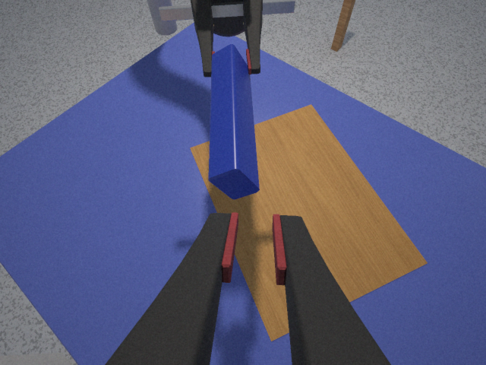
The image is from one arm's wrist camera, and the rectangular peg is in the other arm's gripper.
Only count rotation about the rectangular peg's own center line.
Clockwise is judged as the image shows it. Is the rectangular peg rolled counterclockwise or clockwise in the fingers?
counterclockwise

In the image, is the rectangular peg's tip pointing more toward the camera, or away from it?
toward
